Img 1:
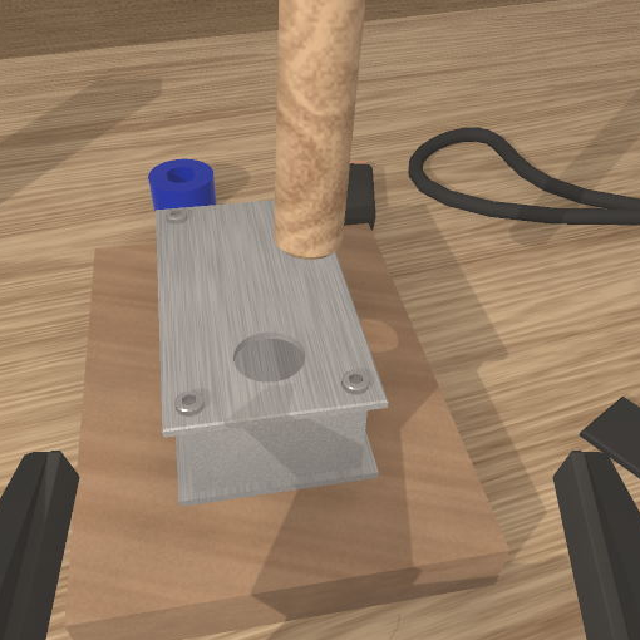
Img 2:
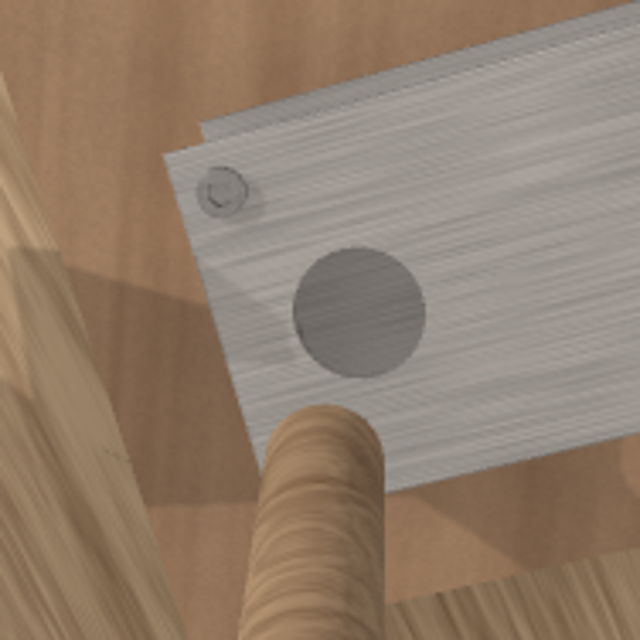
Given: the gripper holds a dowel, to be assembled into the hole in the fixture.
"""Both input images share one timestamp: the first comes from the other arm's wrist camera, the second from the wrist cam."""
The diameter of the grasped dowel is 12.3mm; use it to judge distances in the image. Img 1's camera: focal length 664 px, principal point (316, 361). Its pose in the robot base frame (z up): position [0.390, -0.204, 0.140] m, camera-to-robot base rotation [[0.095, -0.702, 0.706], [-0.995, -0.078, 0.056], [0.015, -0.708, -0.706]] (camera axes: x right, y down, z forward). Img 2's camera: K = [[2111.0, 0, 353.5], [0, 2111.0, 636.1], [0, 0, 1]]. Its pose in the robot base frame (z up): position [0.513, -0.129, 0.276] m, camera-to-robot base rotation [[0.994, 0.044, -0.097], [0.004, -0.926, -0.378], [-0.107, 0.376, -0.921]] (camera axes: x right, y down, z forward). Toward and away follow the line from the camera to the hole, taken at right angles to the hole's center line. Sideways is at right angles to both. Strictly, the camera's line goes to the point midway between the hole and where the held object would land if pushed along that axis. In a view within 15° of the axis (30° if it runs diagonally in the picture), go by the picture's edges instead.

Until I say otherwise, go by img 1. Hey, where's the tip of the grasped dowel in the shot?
(307, 245)
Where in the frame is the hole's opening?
(269, 356)
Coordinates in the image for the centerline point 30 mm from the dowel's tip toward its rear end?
(318, 70)
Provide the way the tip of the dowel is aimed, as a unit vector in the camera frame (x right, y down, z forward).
[-0.06, 0.77, 0.64]
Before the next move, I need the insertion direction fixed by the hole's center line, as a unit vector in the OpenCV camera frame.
[-0.02, 0.71, 0.71]
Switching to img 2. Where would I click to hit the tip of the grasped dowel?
(324, 457)
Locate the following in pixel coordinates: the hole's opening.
(359, 313)
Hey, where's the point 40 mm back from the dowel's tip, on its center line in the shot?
(313, 613)
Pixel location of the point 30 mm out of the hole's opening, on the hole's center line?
(327, 383)
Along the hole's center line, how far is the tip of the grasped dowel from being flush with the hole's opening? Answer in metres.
0.0291 m
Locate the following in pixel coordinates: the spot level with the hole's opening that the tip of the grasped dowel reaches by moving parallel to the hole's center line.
(354, 382)
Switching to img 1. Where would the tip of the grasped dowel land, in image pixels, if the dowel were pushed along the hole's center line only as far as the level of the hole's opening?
(306, 360)
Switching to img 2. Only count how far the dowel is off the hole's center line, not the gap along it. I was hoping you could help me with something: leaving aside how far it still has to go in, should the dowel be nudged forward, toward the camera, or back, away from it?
forward
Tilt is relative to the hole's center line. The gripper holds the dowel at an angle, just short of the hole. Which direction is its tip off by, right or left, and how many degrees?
Left, 6 degrees
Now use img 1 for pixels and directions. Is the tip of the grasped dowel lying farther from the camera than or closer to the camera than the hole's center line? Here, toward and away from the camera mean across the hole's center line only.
Closer
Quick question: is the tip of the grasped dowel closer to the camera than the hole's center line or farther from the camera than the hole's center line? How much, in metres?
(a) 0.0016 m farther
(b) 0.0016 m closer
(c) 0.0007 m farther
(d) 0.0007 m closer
b
